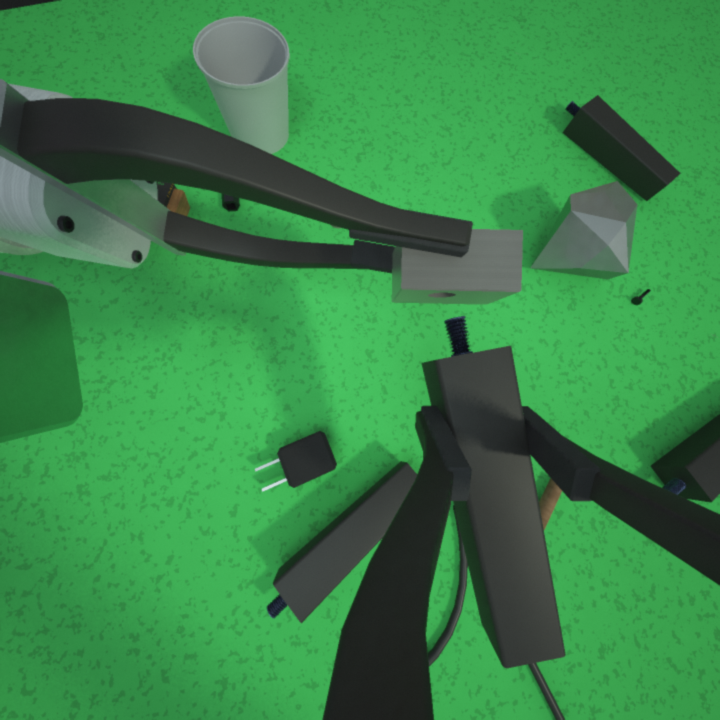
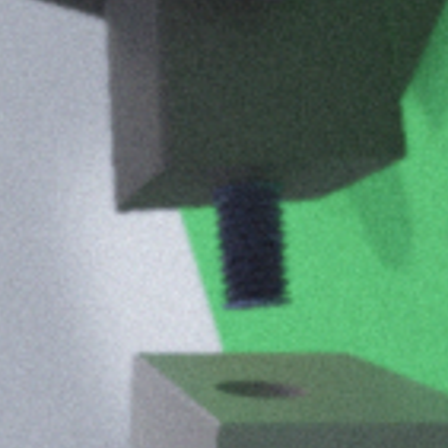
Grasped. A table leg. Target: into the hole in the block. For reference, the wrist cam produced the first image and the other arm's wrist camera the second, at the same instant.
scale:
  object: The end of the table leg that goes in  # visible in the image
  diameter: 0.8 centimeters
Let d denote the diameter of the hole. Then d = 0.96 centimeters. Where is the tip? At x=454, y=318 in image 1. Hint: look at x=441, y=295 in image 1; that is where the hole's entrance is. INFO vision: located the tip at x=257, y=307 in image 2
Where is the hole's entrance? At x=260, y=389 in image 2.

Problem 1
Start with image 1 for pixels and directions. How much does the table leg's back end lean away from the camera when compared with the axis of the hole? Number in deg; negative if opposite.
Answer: 0
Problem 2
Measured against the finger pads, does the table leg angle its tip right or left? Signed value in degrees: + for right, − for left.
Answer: -11
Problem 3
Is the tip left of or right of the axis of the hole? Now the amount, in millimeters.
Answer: 5 mm right
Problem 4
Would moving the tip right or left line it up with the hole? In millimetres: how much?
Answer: 5 mm left
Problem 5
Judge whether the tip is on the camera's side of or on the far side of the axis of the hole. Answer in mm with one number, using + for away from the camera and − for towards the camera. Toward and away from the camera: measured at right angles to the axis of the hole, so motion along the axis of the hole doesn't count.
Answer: 2
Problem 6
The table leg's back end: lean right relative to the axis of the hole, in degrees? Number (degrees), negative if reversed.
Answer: 12
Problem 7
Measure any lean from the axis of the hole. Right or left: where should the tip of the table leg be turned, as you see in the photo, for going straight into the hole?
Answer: right
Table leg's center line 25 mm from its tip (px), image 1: x=468, y=387
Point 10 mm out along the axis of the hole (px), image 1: x=441, y=323
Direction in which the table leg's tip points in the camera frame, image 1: [-0.19, -0.98, 0.05]
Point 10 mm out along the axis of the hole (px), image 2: x=264, y=295
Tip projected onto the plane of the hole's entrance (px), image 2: x=253, y=380
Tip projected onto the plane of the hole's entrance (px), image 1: x=454, y=295
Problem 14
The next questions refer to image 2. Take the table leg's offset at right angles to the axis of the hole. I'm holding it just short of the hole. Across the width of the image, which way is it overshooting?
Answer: To the left.
